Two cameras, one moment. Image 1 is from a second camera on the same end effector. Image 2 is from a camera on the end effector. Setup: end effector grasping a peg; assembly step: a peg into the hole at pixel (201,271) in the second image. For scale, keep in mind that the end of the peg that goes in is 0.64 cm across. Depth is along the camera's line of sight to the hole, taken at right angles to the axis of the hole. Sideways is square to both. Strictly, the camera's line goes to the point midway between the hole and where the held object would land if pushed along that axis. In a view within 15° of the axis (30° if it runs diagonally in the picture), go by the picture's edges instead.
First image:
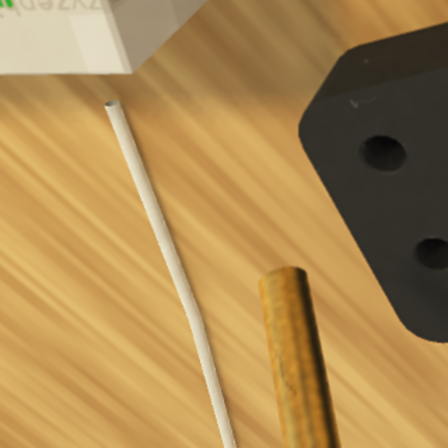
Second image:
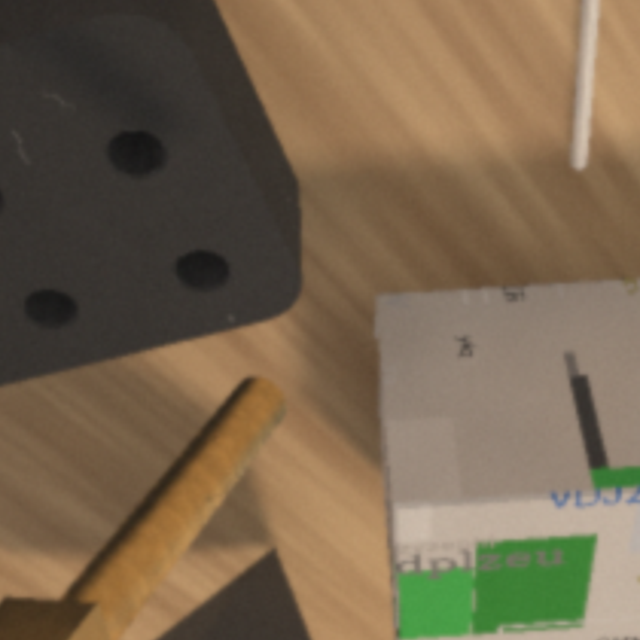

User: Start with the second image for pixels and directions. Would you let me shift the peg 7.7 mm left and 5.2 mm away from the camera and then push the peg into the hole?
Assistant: Not yet. Tilt the peg's back end 25 degrees right and 17 degrees away from the camera, pivoting on its tip. Then make that move, and push it straight in.
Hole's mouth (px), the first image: (383, 155)
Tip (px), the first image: (283, 280)
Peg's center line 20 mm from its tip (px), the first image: (306, 412)
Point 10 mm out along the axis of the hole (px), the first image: (366, 192)
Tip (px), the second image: (261, 401)
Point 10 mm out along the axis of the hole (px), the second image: (197, 331)
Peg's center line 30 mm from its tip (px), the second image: (122, 577)
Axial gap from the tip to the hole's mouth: 24.4 mm
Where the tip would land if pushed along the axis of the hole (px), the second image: (262, 244)
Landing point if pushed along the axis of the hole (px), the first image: (336, 177)
